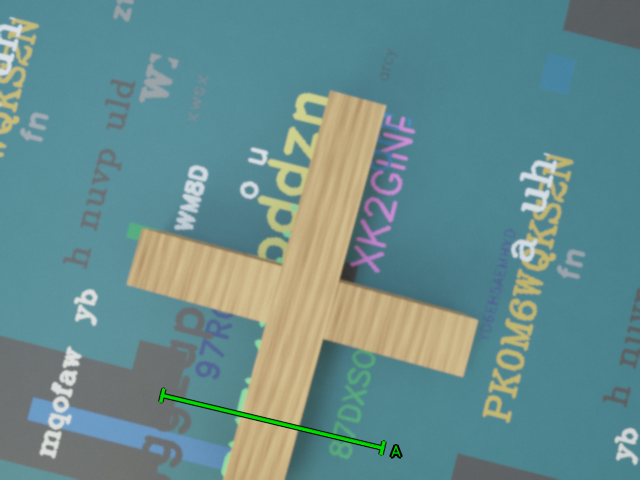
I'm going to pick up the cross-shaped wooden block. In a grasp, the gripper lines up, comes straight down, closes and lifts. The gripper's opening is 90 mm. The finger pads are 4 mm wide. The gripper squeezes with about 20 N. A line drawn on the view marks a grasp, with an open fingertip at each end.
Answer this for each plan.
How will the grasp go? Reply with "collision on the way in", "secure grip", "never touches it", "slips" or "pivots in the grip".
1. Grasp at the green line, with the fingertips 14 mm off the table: secure grip
